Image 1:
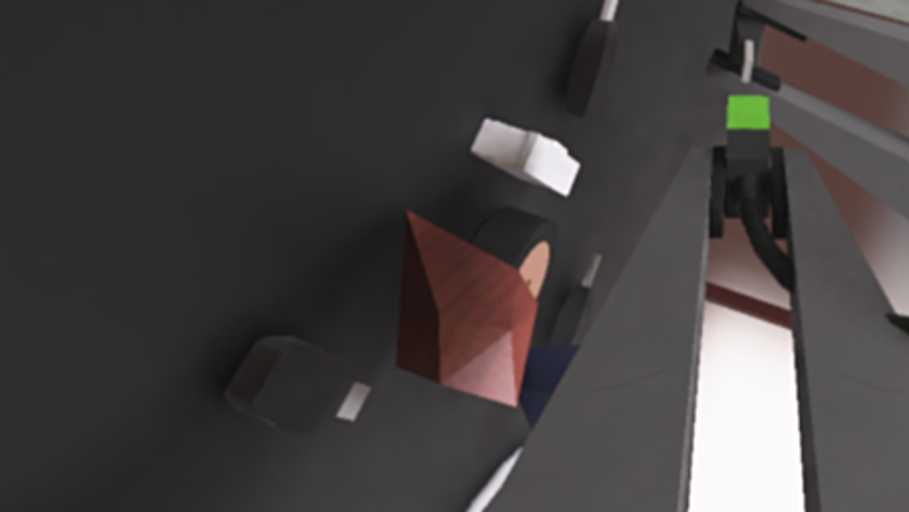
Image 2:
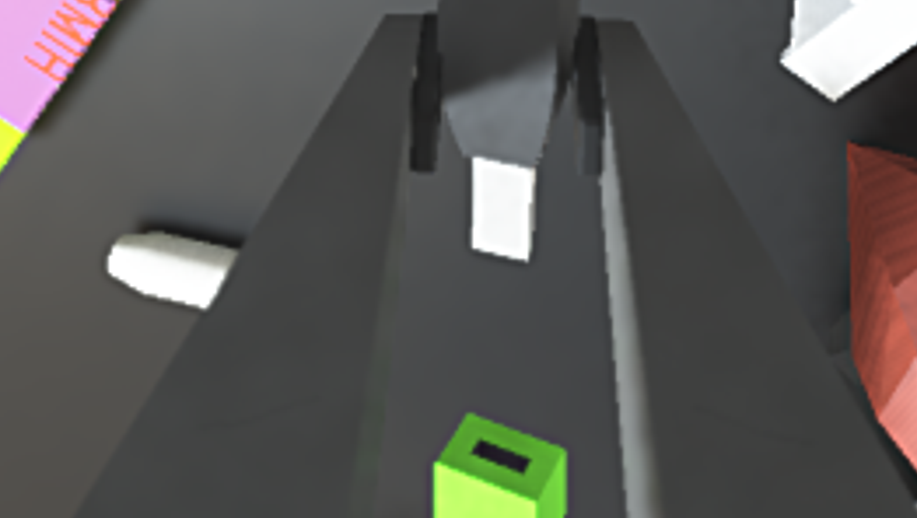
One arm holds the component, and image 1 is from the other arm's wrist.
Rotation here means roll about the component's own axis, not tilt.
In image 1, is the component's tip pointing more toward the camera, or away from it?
toward
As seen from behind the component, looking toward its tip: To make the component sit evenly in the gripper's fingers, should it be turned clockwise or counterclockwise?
counterclockwise
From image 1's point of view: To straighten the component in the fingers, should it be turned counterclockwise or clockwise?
clockwise
